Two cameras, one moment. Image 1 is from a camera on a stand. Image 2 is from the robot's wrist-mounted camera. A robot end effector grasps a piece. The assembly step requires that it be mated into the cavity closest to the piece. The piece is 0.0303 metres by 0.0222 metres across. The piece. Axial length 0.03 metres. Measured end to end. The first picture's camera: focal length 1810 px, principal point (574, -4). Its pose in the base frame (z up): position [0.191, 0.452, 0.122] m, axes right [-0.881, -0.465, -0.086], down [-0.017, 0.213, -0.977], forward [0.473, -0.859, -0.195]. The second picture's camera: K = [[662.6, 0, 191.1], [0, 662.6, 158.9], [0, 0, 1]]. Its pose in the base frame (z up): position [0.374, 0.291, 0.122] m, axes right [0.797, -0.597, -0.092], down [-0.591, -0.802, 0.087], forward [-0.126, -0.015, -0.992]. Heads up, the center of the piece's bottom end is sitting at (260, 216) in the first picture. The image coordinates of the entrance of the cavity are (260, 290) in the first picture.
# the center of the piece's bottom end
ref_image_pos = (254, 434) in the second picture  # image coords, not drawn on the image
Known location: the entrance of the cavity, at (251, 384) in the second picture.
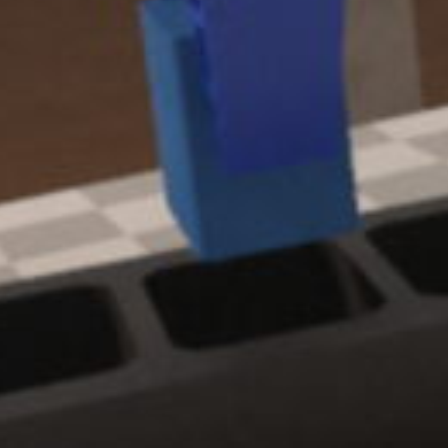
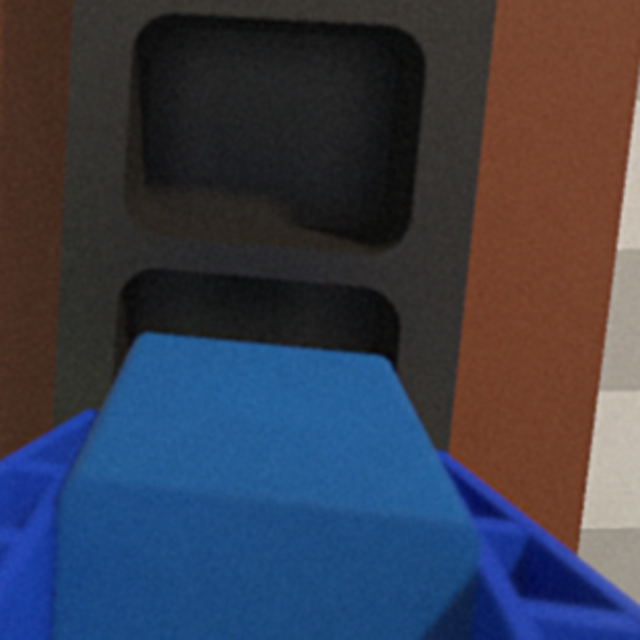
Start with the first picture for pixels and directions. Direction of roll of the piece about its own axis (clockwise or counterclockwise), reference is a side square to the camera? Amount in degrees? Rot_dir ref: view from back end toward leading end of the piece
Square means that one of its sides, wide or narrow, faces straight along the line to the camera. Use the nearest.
counterclockwise, 10°
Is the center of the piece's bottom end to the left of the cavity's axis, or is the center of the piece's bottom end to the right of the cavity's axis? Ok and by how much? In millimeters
right, 1.3 mm
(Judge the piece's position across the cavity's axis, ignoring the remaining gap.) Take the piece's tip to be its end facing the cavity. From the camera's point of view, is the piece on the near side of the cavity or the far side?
The far side.
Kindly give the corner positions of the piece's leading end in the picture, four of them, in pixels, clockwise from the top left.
(164, 203), (312, 176), (363, 230), (201, 262)
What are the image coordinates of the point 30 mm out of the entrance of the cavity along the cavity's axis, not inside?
(234, 86)
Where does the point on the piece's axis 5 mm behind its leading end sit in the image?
(256, 182)
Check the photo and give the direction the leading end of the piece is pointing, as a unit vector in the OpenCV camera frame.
[0.09, 0.98, 0.19]
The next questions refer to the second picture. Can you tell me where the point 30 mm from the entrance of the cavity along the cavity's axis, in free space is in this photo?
(250, 526)
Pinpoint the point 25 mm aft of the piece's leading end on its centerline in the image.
(255, 587)
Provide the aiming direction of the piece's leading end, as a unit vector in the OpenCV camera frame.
[0.09, -0.09, 0.99]
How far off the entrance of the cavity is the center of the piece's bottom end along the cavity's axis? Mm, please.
10.6 mm
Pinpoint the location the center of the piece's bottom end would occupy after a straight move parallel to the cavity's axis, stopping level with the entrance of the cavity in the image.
(254, 395)
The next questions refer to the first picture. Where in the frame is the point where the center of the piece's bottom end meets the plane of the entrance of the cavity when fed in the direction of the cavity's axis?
(269, 286)
